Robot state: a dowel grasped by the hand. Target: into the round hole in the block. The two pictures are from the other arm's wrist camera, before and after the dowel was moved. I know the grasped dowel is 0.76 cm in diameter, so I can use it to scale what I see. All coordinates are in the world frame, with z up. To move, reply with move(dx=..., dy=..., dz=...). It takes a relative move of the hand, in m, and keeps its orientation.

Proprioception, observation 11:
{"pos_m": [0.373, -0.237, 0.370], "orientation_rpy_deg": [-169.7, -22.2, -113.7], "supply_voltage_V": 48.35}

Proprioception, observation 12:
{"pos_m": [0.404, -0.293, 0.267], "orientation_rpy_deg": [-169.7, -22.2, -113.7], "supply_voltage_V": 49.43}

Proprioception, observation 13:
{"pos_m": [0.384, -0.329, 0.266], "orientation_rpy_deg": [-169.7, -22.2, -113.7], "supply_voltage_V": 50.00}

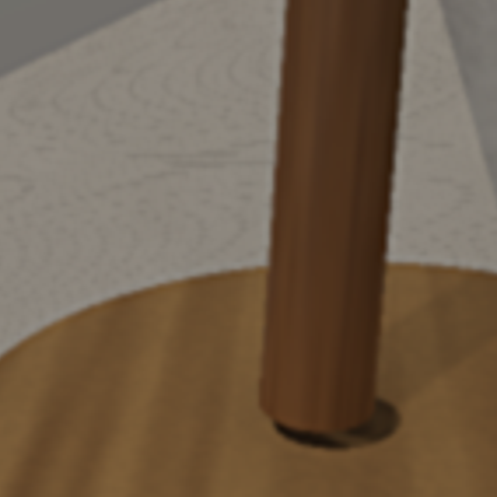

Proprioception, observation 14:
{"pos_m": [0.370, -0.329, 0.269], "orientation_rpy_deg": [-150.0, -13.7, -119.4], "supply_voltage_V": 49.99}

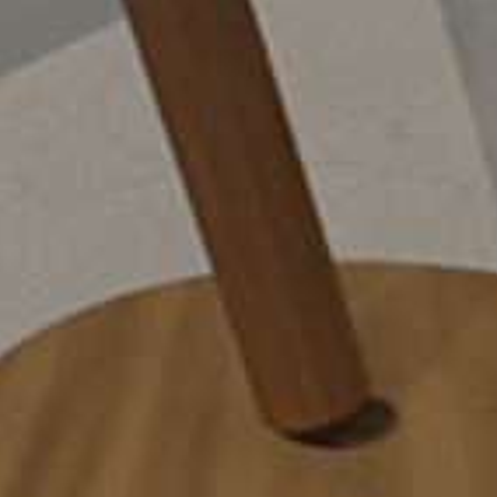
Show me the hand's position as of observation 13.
[0.384, -0.329, 0.266]
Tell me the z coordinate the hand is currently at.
0.269 m
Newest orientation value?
[-150.0, -13.7, -119.4]
